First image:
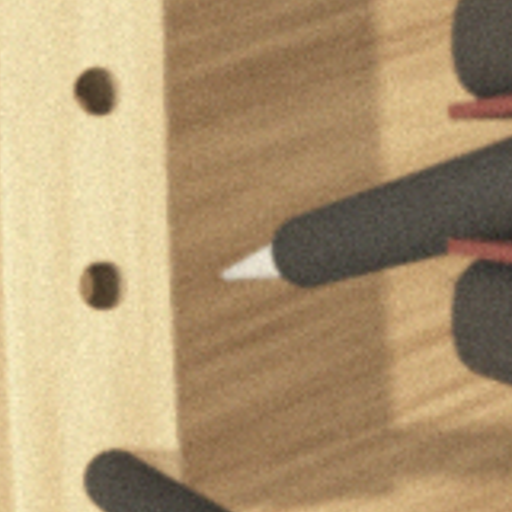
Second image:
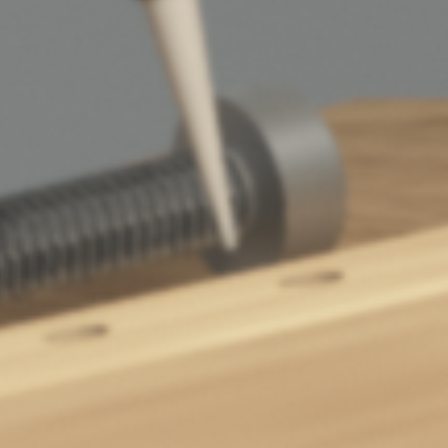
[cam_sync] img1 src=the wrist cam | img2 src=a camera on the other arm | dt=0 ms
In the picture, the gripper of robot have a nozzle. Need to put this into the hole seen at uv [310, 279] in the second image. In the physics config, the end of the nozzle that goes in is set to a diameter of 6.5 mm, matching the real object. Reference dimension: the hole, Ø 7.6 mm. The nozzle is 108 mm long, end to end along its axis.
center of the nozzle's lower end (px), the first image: x=227, y=275
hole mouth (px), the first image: x=103, y=285
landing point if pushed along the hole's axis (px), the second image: x=232, y=259
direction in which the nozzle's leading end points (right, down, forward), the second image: [0.26, 0.95, 0.17]
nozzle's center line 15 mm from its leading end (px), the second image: x=201, y=128
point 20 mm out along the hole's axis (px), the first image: x=128, y=285
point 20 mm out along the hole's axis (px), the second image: x=288, y=108
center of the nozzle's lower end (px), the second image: x=230, y=247
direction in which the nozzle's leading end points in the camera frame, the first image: [-0.47, 0.15, 0.87]
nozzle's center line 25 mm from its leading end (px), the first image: x=283, y=258
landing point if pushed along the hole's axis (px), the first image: x=224, y=275
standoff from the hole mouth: 1.6 mm
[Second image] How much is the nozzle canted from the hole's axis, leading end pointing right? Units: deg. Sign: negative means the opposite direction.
5.9
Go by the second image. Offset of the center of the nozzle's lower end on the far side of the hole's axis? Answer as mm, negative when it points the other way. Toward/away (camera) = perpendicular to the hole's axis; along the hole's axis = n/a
16.6
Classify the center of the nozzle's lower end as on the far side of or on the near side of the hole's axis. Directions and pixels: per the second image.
far side
